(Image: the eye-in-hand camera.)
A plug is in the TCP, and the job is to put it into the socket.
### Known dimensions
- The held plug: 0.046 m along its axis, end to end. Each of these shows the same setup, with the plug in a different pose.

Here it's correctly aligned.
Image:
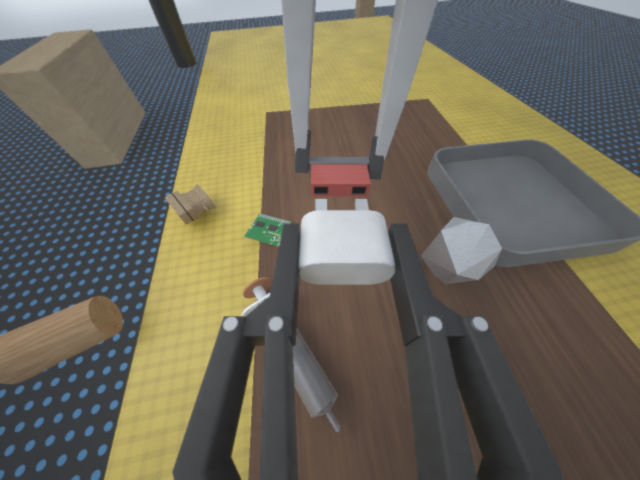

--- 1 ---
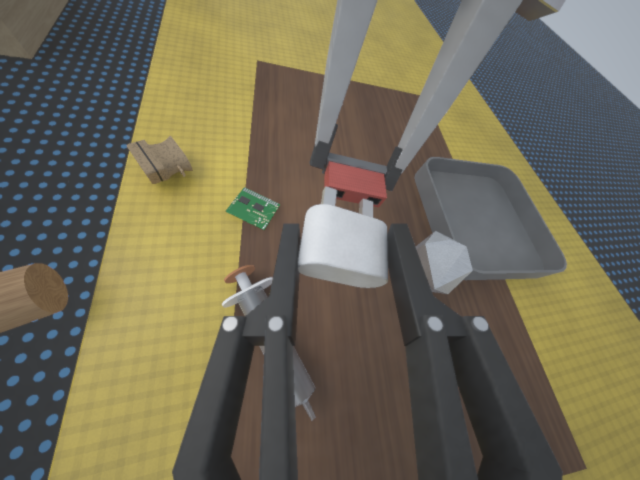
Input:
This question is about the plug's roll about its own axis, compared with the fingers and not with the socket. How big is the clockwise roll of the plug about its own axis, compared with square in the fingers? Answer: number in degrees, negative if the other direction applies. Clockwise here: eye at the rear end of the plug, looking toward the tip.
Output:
19.6

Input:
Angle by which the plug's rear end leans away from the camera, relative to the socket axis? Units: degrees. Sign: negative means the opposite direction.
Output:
0.9

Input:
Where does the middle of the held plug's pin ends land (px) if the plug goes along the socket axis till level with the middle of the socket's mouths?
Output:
[348, 193]

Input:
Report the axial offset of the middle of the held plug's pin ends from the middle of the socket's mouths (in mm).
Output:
1.6

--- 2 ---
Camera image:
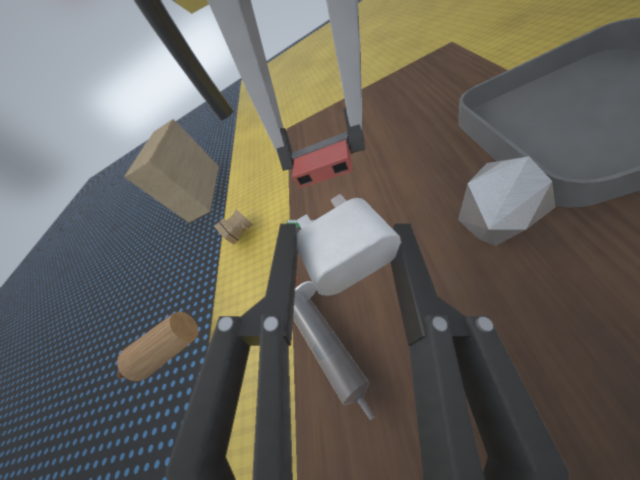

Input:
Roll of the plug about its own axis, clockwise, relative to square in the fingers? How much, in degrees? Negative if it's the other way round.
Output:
-22.4

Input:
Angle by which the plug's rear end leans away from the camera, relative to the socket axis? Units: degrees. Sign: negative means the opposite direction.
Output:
-9.3

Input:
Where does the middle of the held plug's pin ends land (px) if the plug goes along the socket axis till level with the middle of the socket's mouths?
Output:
[319, 188]

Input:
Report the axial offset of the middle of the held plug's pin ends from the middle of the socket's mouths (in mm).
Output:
17.5

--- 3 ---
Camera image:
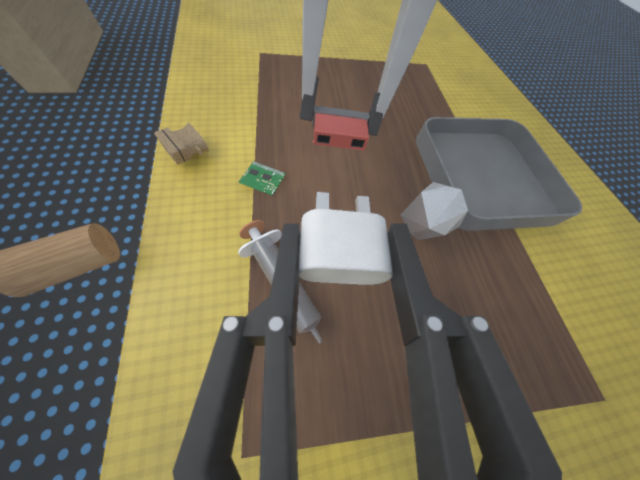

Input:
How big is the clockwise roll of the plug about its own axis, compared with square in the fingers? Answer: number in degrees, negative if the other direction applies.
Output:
7.3

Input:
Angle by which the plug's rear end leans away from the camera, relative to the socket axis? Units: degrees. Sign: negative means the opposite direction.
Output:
0.2

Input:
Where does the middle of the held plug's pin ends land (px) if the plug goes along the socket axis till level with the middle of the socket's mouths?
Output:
[340, 141]

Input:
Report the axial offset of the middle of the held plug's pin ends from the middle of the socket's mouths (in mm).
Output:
43.4

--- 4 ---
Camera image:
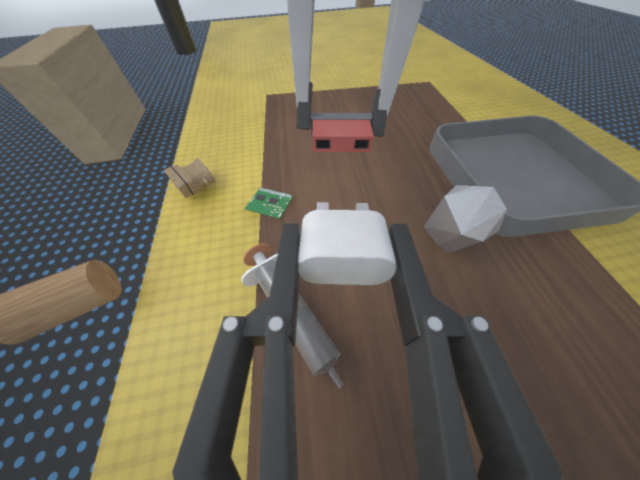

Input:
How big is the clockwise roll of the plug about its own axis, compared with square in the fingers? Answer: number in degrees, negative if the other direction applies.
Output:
0.1

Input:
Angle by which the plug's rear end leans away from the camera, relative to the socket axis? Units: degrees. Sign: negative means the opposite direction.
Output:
-7.0

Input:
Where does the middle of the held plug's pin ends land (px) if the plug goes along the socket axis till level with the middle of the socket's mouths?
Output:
[339, 173]

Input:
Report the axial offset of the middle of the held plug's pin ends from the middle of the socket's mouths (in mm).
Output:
28.1

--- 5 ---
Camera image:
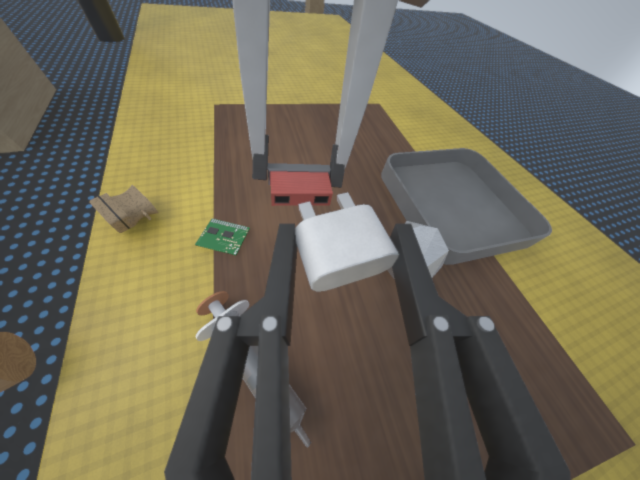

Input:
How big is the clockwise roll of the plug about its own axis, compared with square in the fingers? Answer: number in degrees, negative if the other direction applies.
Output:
0.6

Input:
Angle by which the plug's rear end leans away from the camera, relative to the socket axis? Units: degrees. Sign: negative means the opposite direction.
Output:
3.2

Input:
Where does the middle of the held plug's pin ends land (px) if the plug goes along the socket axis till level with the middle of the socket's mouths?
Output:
[322, 195]

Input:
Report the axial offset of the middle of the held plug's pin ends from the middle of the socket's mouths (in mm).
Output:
3.3

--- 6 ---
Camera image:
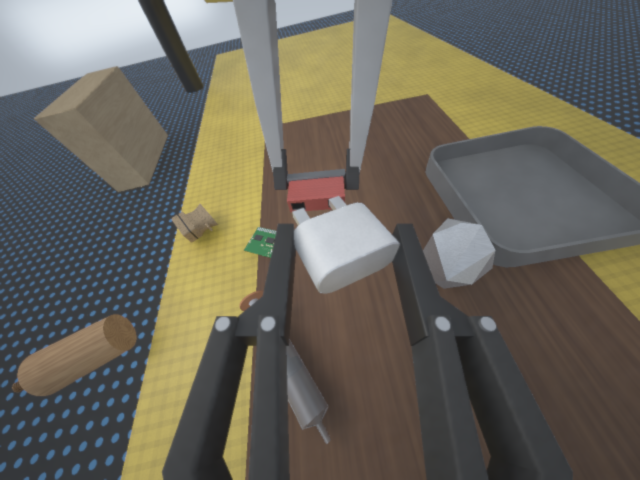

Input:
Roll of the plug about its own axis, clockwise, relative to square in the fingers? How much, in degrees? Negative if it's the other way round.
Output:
-0.6

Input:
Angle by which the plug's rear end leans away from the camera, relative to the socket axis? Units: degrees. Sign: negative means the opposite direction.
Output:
-3.4

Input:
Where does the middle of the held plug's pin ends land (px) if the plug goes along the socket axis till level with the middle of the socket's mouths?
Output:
[316, 197]

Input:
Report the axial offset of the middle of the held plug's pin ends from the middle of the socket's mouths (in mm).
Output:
6.3

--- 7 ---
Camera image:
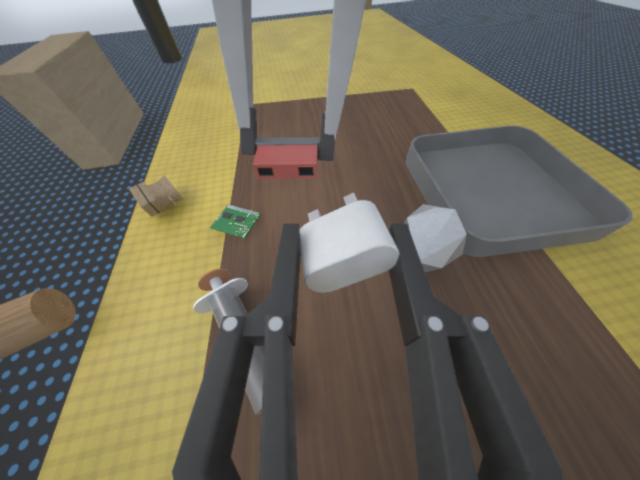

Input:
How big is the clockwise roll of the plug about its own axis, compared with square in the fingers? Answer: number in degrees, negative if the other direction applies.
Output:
-24.4

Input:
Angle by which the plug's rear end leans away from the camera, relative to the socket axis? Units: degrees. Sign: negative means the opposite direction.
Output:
-7.4

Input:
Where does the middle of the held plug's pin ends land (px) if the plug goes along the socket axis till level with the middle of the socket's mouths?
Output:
[330, 192]

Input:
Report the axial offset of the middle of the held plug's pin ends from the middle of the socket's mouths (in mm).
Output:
10.8
